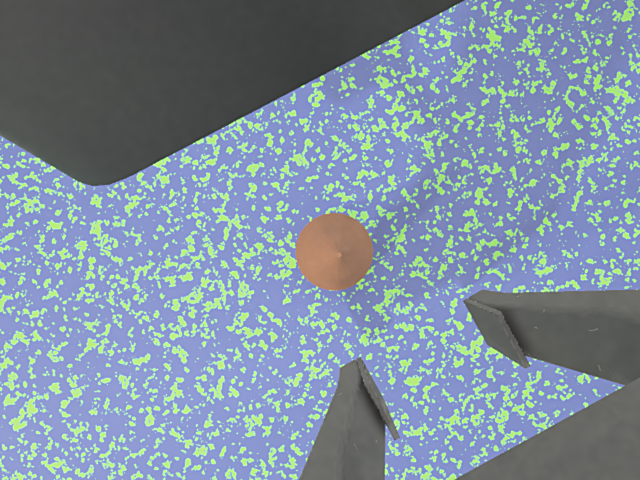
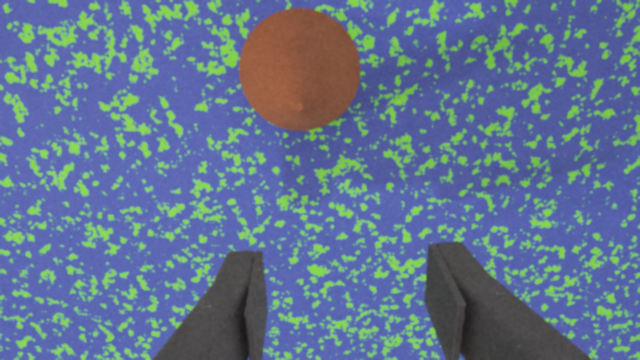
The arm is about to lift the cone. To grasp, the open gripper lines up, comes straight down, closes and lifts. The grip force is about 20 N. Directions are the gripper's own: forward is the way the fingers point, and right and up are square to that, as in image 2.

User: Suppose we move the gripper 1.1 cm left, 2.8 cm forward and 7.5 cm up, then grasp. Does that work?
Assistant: No

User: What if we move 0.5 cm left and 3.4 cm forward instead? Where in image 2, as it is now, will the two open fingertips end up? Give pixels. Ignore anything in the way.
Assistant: (259, 228) and (392, 223)

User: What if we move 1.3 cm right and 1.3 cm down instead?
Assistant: (309, 312) and (463, 305)

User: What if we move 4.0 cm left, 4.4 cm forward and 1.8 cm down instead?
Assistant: (180, 257) and (302, 252)

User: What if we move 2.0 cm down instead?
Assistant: (269, 329) and (422, 322)
